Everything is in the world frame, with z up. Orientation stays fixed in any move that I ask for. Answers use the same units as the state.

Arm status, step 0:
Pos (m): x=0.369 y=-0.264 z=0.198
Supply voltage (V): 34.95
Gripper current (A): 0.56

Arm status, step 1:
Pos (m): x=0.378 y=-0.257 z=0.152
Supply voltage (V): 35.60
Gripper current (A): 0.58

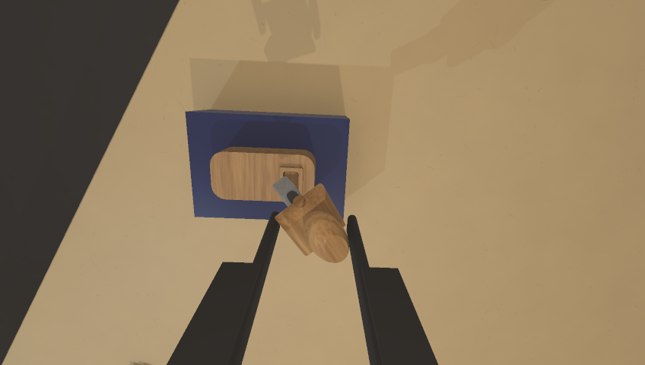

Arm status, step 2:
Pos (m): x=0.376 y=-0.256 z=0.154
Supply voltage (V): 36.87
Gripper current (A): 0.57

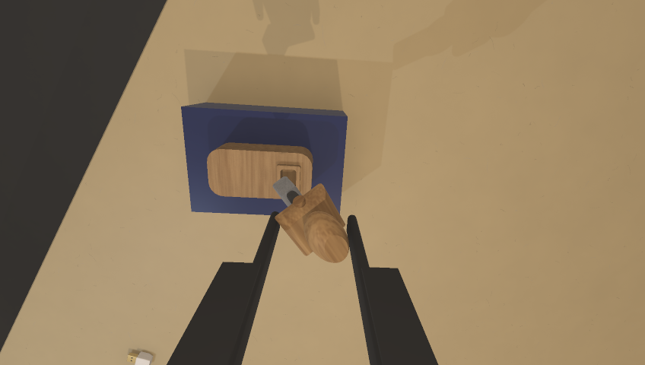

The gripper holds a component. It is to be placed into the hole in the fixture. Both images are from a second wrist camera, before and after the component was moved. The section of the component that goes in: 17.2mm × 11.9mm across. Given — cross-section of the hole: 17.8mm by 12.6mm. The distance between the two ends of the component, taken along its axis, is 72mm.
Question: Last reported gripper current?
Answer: 0.57 A
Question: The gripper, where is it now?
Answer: x=0.376 y=-0.256 z=0.154
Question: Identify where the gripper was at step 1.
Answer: x=0.378 y=-0.257 z=0.152
